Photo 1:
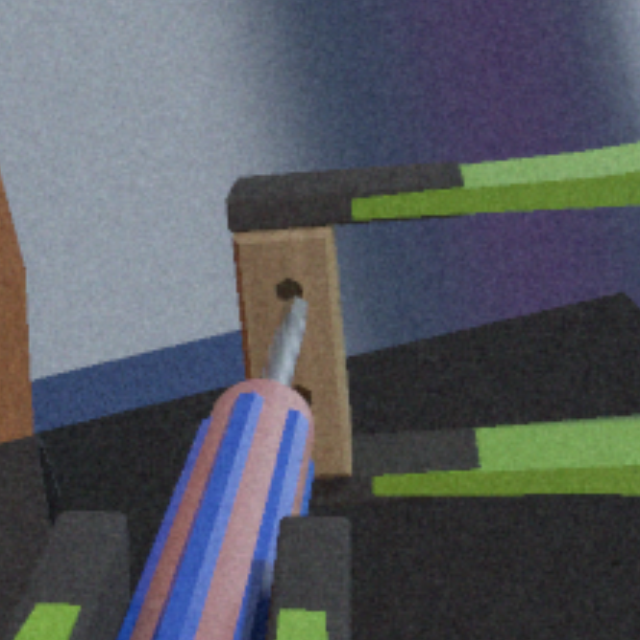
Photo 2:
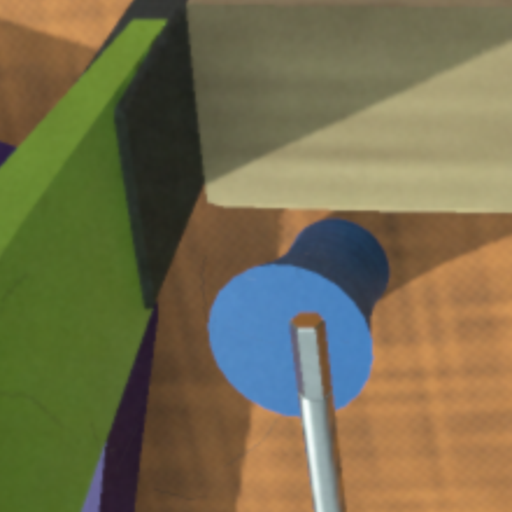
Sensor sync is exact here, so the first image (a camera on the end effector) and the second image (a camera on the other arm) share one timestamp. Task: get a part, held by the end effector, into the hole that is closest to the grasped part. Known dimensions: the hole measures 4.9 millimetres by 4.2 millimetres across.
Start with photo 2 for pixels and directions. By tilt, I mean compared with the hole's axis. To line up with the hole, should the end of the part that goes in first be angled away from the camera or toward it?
away
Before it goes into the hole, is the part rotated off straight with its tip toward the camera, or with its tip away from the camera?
It's rotated with its tip toward the camera.
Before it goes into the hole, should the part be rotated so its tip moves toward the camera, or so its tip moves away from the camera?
It should be rotated so its tip moves away from the camera.
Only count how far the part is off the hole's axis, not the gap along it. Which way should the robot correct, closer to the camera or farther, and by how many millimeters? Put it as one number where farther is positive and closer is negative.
+1.5 mm
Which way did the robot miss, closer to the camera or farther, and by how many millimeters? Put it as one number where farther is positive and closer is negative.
-1.5 mm
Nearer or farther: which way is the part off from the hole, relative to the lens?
Nearer
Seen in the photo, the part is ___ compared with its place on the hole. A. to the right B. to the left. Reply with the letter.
B
